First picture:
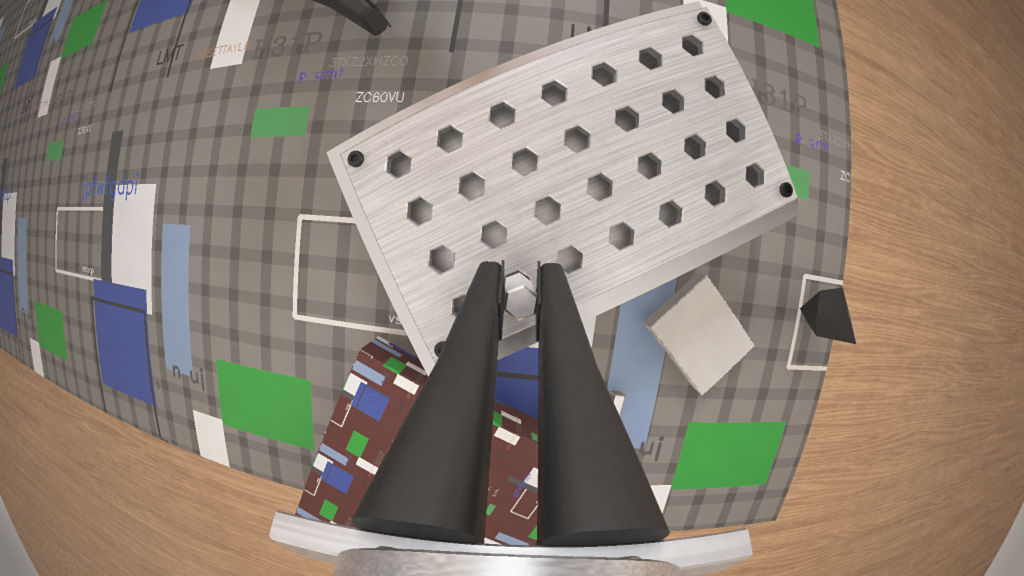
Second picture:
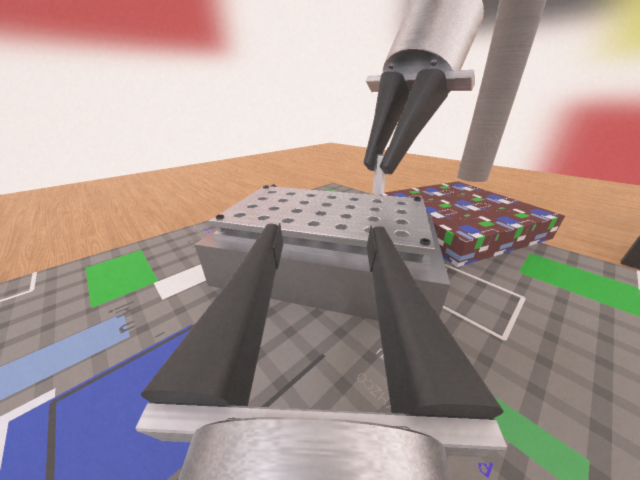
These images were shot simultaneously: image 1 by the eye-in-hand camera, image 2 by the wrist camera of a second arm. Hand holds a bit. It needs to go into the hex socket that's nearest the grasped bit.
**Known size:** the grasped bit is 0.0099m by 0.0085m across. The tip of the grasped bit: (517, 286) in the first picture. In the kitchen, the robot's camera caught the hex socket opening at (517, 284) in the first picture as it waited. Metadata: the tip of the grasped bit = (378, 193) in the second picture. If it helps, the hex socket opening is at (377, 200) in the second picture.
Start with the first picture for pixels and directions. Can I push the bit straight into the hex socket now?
Not yet. Turn the bit 4 deg anticlockwise, as seen from its back end. Then slide it straight in.
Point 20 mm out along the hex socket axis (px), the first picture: (516, 291)
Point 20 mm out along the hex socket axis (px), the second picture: (379, 178)
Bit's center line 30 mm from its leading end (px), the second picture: (381, 158)
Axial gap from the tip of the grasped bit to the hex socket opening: 7 mm
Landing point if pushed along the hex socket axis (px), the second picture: (377, 200)
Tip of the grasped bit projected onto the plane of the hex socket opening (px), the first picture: (517, 284)
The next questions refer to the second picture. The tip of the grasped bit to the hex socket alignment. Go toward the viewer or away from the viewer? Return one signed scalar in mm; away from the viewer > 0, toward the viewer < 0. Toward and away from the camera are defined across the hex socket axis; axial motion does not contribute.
0
